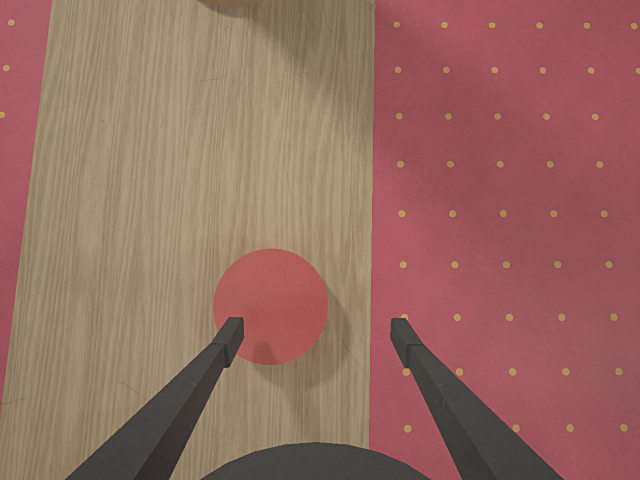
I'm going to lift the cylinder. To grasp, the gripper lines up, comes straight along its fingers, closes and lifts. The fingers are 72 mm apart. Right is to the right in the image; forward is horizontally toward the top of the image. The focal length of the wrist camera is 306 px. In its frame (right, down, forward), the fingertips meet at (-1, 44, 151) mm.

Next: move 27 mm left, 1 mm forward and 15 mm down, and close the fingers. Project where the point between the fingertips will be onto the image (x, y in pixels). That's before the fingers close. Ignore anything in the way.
(267, 320)

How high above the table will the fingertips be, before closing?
24 mm

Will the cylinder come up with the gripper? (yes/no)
no
